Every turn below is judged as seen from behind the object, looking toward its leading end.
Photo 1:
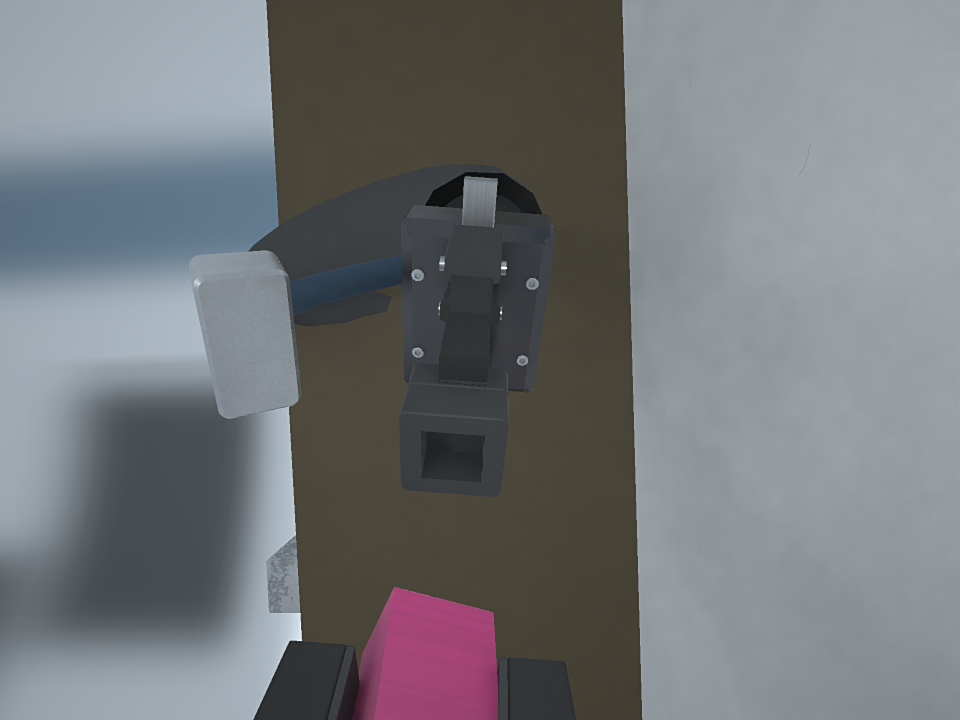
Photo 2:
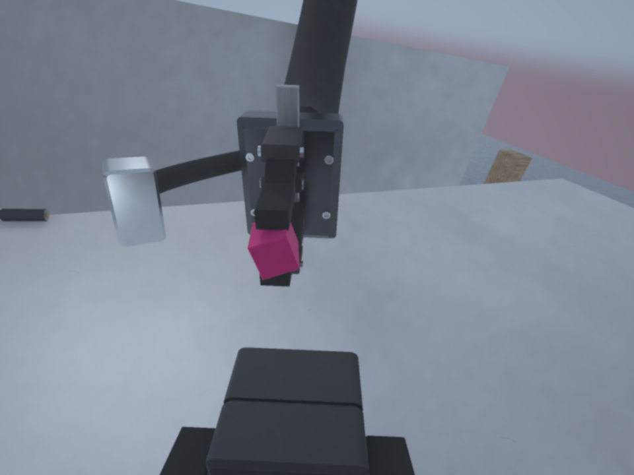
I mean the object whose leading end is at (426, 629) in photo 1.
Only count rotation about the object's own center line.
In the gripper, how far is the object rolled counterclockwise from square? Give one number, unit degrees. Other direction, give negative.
-19

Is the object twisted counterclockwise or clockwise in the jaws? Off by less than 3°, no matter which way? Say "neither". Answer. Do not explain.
clockwise
